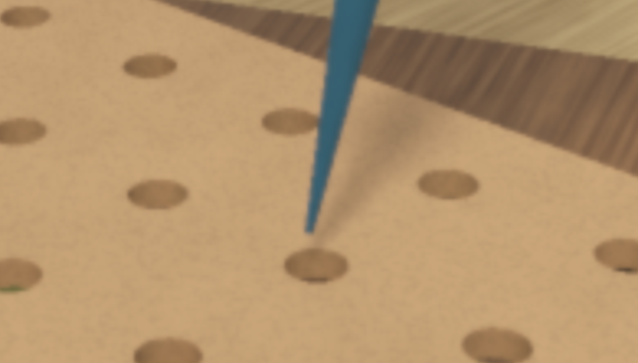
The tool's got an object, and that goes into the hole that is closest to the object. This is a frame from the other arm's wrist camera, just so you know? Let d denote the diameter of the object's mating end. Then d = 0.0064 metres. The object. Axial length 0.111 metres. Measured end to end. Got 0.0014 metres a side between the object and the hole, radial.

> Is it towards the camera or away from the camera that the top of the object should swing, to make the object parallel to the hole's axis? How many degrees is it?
away, 8 degrees
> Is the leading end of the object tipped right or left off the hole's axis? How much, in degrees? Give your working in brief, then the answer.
Leading end at (309, 231)
30 mm back along its center line: (346, 47)
If it were straight, that would be at (319, 29)
The difference has a component of 27.8 px right
At about 7.84 px/mm, that's 27.8 / 7.84 = 3.5 mm
Its top leans asin(3.5 / 30) = 7° that way, so its leading end points left
Answer: left, 7 degrees
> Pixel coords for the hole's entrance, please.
(316, 265)
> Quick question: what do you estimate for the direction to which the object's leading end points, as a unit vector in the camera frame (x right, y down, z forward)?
[-0.04, 0.65, 0.76]
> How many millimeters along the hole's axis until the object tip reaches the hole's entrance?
5.7 mm
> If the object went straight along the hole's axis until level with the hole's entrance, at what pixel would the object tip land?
(307, 266)
